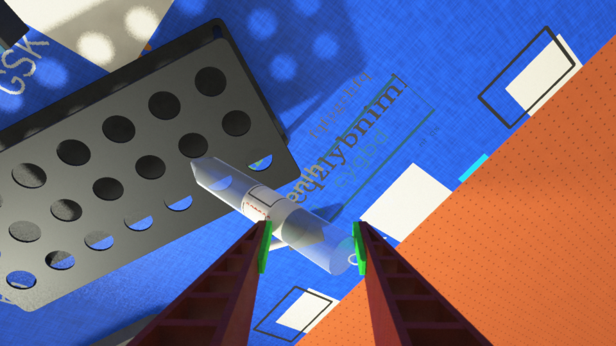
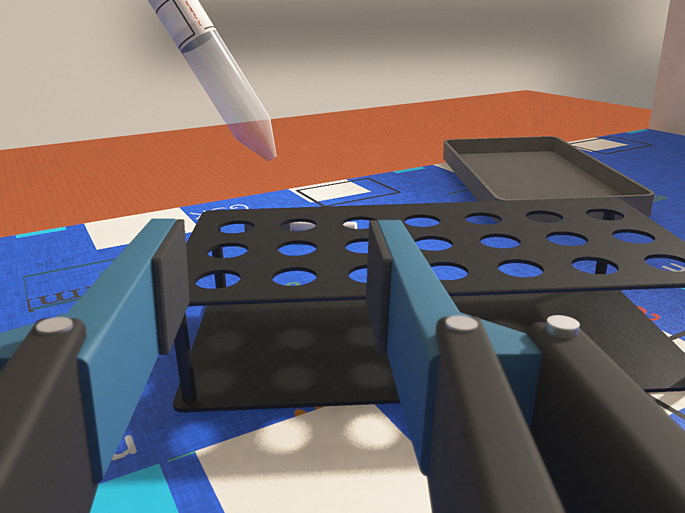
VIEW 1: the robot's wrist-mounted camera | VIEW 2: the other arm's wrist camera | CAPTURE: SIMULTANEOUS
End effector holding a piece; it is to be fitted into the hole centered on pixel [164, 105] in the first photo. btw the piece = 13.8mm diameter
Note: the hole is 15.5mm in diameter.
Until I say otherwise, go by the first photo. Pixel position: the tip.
(194, 162)
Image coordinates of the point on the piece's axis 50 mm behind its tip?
(264, 206)
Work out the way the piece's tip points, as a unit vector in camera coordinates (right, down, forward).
[-0.70, -0.35, 0.62]
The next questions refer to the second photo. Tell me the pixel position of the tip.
(272, 159)
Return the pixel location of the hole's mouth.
(294, 276)
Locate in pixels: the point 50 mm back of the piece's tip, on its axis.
(190, 27)
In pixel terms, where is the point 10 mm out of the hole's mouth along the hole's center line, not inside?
(292, 249)
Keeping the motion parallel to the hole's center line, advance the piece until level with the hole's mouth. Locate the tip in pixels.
(278, 257)
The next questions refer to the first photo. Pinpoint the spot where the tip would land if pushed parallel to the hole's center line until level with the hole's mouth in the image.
(194, 126)
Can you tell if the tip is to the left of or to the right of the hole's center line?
right
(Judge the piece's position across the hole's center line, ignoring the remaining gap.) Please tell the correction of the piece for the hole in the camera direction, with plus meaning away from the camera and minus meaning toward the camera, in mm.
-9.9 mm
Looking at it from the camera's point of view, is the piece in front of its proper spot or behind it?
behind
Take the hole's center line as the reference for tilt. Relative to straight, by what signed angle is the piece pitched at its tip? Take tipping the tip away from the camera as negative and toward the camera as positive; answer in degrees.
-10°
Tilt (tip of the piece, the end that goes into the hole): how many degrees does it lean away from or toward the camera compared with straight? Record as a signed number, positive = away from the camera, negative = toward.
10°
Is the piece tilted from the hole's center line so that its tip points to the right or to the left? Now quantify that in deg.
left, 30°
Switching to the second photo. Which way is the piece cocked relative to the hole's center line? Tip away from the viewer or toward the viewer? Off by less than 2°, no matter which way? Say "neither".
toward
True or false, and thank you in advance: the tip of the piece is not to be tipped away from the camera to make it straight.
False
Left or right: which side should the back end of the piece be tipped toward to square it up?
Right
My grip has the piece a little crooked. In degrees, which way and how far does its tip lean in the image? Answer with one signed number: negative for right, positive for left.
-29°
